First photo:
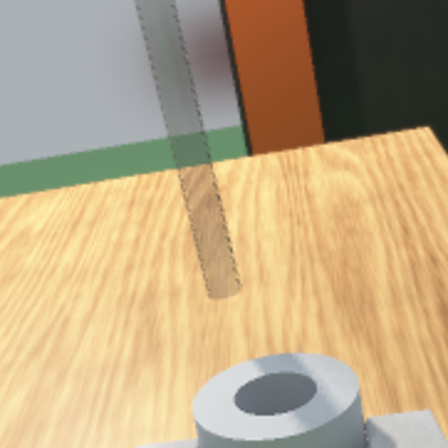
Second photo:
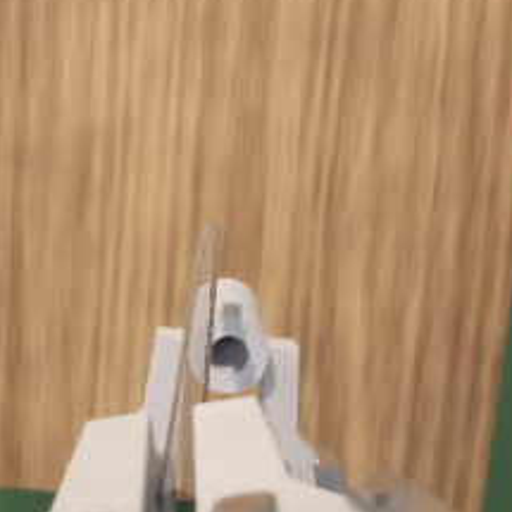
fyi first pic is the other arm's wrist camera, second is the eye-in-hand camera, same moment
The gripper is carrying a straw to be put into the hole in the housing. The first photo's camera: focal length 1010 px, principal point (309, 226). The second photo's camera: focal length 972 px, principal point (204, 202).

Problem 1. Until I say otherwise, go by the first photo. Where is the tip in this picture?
(224, 291)
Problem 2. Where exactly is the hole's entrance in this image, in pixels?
(275, 393)
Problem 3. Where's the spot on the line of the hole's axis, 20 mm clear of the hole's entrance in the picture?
(251, 250)
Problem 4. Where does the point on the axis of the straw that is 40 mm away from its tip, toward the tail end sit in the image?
(165, 47)
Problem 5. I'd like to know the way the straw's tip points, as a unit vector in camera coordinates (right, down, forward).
[0.19, 0.91, 0.37]
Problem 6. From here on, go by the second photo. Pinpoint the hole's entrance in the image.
(228, 355)
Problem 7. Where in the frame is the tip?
(210, 233)
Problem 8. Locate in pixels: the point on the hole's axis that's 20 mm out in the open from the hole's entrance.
(231, 383)
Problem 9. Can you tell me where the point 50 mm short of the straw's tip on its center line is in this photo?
(203, 294)
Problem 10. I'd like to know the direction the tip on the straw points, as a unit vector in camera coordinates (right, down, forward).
[0.04, -0.23, 0.97]
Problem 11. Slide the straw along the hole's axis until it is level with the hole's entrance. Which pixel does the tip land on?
(210, 232)
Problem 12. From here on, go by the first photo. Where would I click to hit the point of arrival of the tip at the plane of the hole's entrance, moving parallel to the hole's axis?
(225, 296)
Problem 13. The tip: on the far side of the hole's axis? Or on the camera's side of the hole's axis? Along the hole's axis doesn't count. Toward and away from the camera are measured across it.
Far side
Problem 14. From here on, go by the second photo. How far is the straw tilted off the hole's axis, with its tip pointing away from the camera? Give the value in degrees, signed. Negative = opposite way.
-1.0
